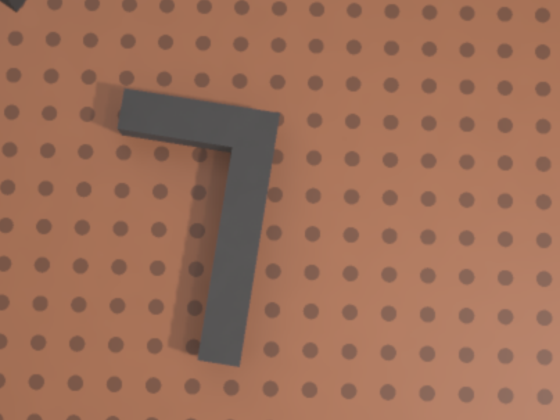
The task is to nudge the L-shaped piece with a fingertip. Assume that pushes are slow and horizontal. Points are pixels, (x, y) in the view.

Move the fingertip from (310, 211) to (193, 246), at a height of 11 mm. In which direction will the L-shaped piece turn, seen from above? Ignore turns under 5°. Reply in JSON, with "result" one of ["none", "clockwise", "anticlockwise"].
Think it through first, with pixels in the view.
In the view, it goes mostly left.
The center of mass is at (220, 199).
The push's line passes below the center of mass.
Pushing left, below the center of mass, turns it clockwise.
Answer: {"result": "clockwise"}
